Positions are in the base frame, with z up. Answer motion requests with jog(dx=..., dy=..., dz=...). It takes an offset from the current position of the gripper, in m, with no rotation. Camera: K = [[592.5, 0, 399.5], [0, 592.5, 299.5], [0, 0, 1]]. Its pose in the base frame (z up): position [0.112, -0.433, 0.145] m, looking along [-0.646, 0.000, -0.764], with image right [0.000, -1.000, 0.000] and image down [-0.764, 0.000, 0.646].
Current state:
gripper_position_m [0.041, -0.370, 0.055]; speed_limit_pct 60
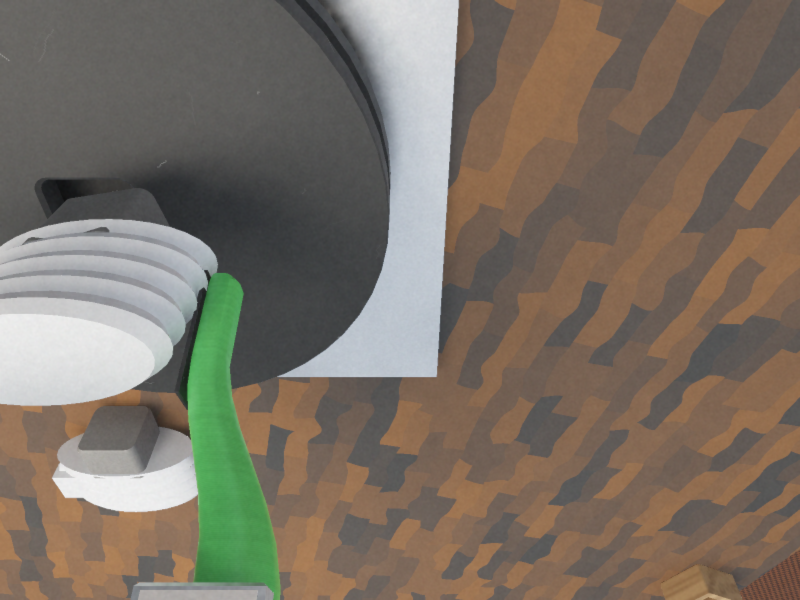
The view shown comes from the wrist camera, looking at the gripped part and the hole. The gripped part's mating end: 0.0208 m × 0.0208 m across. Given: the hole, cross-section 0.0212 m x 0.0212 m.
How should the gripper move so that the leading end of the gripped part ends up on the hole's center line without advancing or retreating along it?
jog(dx=-0.005, dy=0.013, dz=0.000)
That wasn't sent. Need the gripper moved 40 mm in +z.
jog(dx=0.000, dy=0.000, dz=0.040)
